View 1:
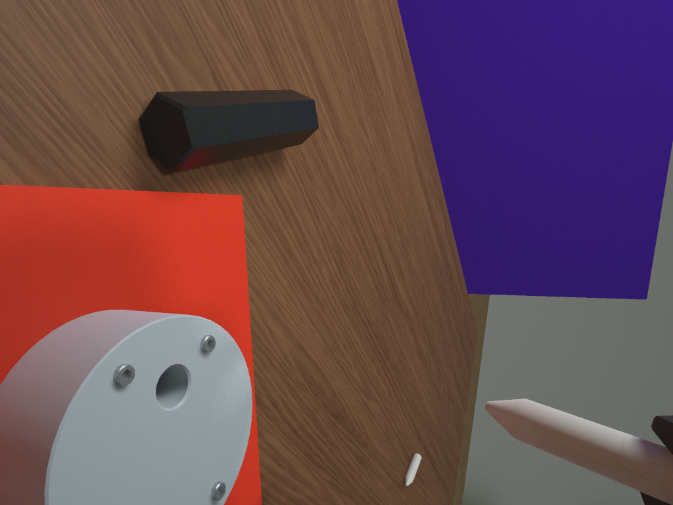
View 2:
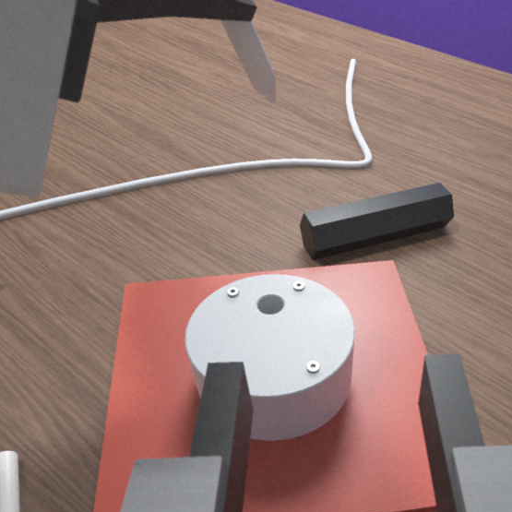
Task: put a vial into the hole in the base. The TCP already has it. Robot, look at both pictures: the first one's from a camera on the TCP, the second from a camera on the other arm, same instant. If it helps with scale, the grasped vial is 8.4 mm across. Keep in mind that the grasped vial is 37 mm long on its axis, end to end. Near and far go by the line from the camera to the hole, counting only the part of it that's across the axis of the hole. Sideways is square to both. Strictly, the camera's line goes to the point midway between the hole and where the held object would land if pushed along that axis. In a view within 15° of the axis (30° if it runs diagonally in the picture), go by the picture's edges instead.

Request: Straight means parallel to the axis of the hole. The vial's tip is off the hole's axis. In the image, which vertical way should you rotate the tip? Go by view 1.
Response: Down
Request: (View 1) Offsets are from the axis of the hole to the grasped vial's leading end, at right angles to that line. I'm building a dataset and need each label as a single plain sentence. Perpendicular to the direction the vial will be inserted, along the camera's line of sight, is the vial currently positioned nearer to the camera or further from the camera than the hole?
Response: It is positioned further from the camera.
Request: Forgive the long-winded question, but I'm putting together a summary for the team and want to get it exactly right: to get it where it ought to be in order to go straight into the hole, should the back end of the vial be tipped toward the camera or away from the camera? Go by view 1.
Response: Away
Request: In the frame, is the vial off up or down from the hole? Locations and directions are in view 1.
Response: up
